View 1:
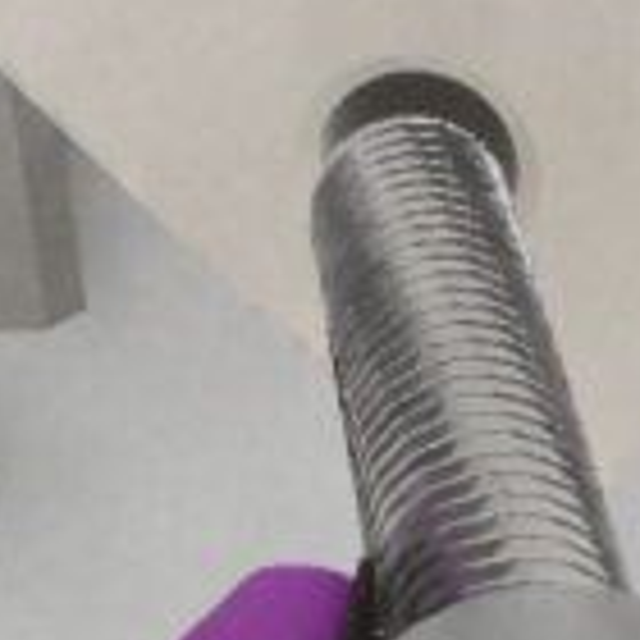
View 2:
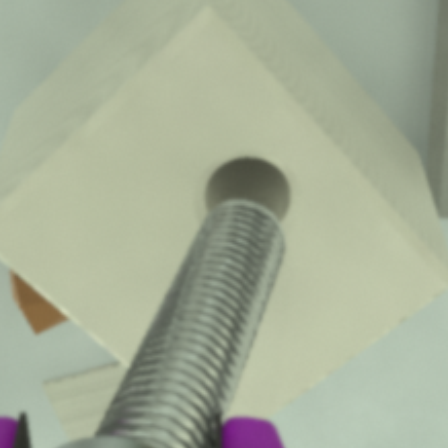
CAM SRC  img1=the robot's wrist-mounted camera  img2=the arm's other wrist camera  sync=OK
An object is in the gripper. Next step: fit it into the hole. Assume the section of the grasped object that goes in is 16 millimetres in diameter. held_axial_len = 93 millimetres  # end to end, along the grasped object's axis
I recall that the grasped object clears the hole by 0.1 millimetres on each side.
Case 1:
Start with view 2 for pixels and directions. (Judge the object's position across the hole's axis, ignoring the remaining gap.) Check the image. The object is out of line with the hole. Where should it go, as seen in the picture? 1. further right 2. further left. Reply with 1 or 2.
1
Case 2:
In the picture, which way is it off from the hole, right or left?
left
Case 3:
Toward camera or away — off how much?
1.4 mm away from the camera.
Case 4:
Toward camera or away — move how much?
1.4 mm toward the camera.
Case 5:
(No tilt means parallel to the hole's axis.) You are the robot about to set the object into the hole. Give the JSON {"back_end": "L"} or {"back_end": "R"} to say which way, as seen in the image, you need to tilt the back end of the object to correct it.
{"back_end": "R"}
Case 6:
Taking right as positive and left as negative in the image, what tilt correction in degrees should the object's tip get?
-11°
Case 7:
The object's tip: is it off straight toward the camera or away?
Away, by 4°.
